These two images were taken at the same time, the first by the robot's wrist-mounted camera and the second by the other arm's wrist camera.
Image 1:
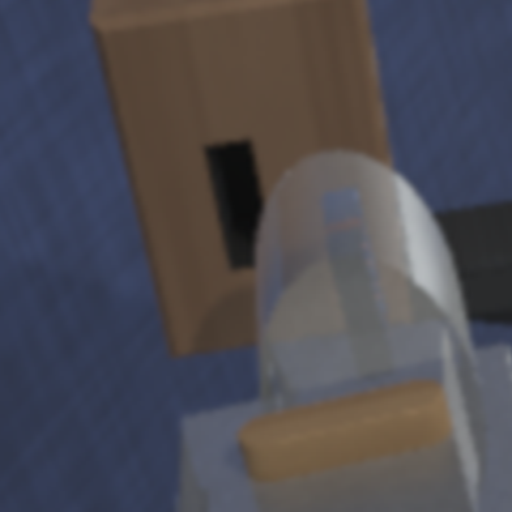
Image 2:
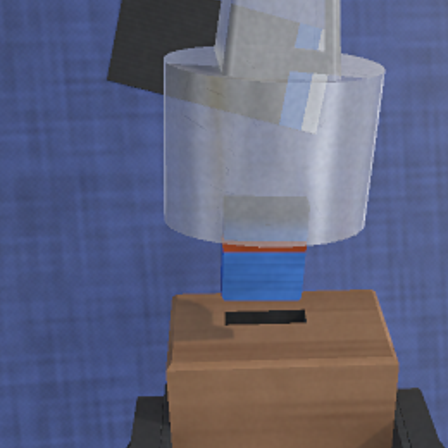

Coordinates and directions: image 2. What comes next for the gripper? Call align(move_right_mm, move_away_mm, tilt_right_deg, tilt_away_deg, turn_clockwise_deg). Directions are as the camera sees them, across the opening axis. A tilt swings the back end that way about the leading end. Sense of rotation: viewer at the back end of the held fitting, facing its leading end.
align(0.7, 10.3, -4, 1, 4)
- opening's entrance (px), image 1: x=240, y=206
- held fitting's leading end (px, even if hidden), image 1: x=353, y=246
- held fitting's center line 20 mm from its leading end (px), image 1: x=365, y=343
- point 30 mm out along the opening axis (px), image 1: x=240, y=369
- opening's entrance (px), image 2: x=265, y=317
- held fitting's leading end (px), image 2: x=260, y=295
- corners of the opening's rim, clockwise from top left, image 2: x=224, y=311, x=304, y=309, x=306, y=323, x=225, y=325
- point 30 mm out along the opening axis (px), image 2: x=264, y=135
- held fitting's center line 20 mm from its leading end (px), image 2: x=269, y=165
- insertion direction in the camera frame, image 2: [0.00, 0.82, 0.57]
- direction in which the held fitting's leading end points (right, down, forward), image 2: [-0.07, 0.81, 0.58]
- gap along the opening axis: 9.3 mm
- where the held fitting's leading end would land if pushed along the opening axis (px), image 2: x=261, y=349
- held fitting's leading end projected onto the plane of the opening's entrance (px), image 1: x=349, y=200
